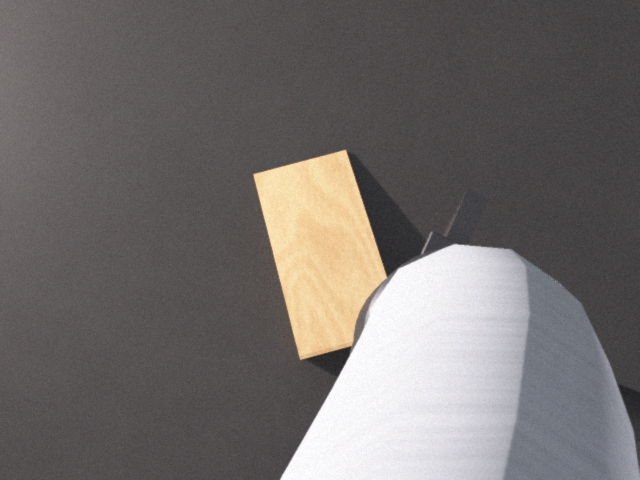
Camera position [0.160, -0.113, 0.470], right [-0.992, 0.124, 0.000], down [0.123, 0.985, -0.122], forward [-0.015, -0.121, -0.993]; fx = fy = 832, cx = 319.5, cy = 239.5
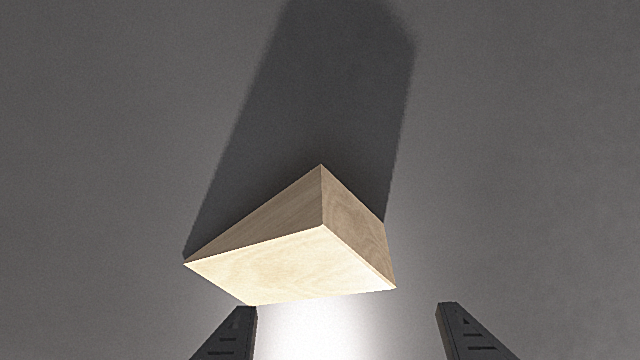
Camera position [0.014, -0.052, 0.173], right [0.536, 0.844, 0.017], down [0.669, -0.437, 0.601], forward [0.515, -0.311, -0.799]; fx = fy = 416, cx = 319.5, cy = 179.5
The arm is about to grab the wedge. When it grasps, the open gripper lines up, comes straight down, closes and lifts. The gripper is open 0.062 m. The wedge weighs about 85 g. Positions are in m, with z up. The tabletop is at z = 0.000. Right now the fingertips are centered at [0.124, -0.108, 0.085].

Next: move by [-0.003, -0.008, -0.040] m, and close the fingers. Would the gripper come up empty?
Yes.

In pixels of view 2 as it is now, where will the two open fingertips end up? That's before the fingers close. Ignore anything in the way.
[246, 233] and [392, 230]
